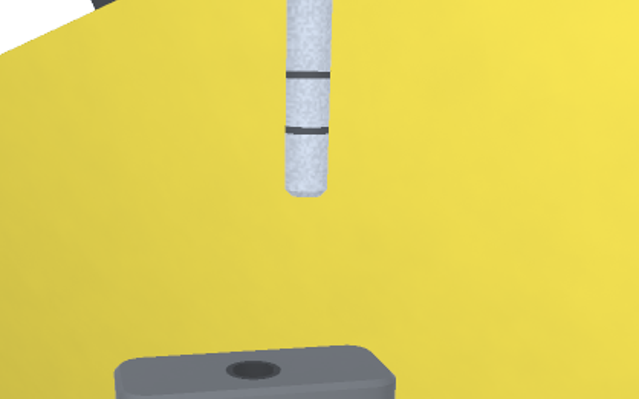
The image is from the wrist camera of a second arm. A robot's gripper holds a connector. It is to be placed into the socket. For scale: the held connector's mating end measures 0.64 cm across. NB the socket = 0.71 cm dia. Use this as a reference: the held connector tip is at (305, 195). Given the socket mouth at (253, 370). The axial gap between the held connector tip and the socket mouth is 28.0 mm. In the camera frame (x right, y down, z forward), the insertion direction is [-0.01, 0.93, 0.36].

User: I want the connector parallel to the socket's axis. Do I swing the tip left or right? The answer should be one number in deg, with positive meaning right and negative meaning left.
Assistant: 0
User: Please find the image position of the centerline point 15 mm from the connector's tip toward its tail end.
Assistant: (307, 89)
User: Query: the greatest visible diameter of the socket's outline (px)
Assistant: 44
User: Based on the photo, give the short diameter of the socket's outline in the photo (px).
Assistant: 15
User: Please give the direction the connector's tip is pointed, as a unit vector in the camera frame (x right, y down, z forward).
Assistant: [-0.01, 0.93, 0.36]
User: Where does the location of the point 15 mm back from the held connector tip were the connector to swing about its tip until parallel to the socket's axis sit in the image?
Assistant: (308, 89)
